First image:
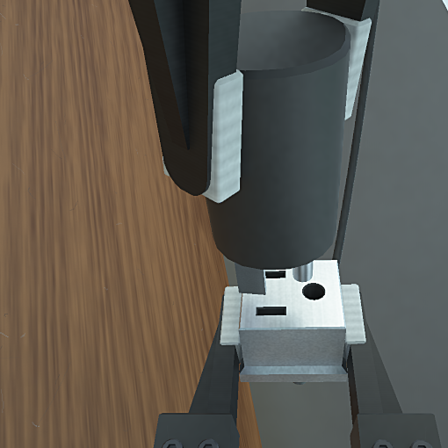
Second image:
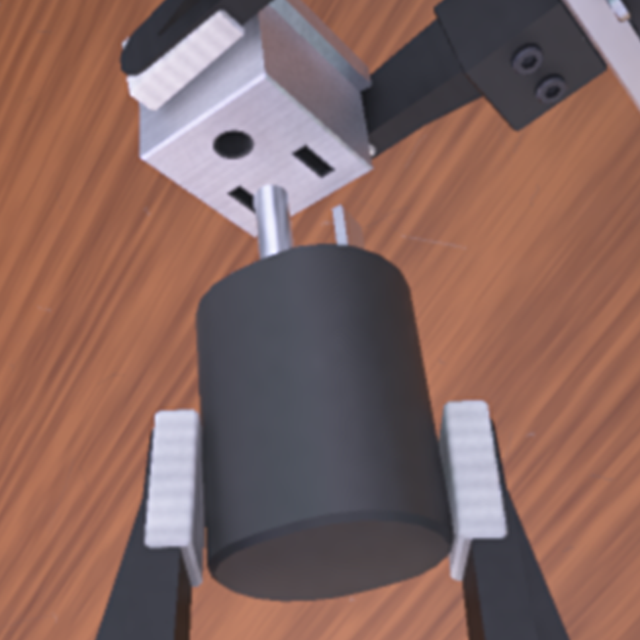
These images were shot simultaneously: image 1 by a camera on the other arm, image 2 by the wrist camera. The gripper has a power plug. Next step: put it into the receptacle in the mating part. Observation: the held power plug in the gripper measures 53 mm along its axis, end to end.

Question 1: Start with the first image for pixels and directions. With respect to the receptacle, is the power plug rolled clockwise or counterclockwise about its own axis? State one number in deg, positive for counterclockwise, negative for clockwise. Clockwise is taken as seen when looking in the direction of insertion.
-7
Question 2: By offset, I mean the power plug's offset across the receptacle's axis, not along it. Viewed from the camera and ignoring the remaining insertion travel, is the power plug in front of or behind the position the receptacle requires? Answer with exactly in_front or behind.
in_front
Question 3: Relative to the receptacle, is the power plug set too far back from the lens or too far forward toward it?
Too far forward toward the lens, 2.8 mm.
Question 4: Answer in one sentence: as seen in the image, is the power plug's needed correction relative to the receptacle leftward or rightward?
Its needed correction is rightward.
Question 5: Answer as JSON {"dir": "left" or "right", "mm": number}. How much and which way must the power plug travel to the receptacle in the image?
{"dir": "right", "mm": 3.1}
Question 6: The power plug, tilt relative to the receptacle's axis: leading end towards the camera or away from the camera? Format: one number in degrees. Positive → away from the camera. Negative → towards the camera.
0
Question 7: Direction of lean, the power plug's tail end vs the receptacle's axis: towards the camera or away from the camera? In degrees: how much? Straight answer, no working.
0°
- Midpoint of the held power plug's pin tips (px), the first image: (278, 274)
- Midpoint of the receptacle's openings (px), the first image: (291, 291)
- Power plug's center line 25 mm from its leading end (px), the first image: (273, 188)
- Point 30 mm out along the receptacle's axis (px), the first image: (289, 197)
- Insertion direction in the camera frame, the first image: [0.06, 0.71, 0.70]
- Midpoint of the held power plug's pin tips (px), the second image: (292, 215)
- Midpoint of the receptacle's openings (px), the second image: (259, 165)
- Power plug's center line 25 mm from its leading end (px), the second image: (308, 361)
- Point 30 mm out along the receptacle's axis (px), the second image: (275, 333)
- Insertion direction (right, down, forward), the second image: [-0.08, -0.86, 0.51]
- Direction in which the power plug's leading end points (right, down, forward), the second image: [-0.08, -0.86, 0.51]
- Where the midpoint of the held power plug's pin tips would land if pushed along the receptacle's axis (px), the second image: (286, 166)
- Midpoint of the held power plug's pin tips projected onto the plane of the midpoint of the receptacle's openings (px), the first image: (279, 300)
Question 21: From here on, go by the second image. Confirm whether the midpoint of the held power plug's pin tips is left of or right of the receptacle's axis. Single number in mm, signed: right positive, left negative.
4.0
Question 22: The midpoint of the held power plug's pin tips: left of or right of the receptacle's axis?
Right
